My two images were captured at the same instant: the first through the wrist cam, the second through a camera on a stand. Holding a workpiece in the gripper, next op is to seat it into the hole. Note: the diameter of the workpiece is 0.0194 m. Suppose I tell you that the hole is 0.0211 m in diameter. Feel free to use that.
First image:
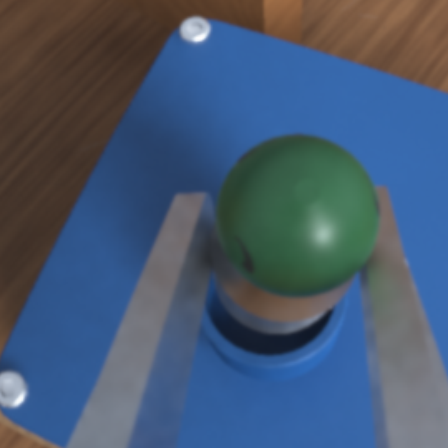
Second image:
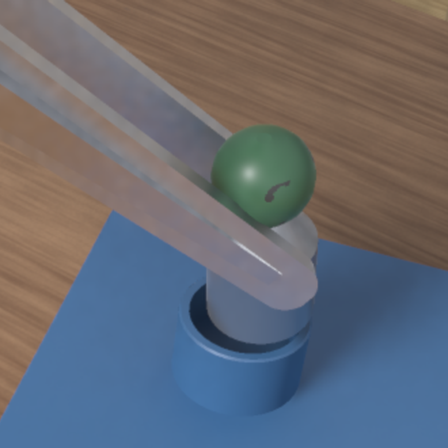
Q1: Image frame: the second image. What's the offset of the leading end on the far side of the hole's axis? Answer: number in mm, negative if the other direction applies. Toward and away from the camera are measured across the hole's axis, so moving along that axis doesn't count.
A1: -0.5
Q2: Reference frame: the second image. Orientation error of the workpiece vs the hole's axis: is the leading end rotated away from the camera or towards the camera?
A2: away
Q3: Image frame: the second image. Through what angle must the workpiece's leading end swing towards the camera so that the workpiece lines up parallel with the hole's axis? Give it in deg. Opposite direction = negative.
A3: 6
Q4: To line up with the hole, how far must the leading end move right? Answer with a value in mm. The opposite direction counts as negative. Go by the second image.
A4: -2.3
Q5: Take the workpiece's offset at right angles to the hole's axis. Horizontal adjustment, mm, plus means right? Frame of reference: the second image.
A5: -2.3 mm
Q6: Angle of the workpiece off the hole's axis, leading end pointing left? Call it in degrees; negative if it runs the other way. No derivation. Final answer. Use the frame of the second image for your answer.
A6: -6
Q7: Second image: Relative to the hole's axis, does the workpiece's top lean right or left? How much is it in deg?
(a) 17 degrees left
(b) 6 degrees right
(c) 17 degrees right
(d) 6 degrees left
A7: d
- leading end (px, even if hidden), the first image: [276, 271]
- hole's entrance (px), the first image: [270, 290]
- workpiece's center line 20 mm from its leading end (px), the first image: [287, 242]
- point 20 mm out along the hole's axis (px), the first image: [266, 248]
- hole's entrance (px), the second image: [245, 313]
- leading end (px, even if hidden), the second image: [259, 305]
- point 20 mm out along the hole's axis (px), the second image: [259, 232]
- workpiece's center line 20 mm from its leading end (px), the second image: [261, 229]
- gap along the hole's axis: 3.2 mm
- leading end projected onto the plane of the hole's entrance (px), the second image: [257, 317]
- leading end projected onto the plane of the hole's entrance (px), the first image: [276, 277]
